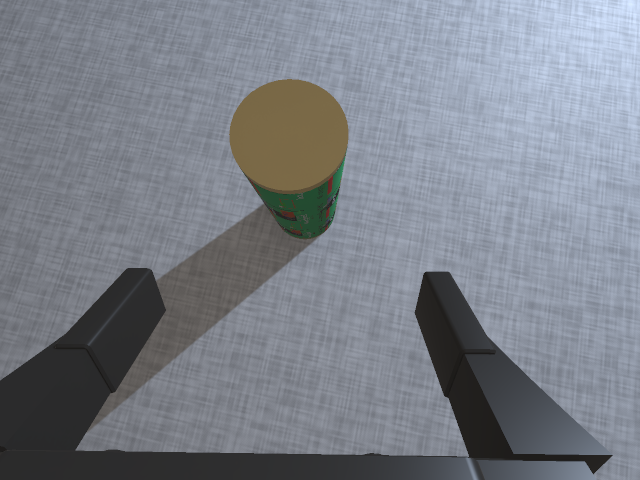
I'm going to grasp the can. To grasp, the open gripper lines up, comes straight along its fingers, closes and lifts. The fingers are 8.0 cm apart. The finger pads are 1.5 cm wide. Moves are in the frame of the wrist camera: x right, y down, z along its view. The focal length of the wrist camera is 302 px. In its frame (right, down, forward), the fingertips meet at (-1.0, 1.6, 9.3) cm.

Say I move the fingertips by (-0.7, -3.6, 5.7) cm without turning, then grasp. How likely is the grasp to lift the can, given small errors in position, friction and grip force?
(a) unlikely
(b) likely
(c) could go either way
a

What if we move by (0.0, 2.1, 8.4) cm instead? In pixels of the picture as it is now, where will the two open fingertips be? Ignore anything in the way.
(235, 301) and (371, 303)

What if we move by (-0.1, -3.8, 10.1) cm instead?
(241, 206) and (365, 207)

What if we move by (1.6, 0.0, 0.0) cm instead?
(212, 290) and (471, 293)
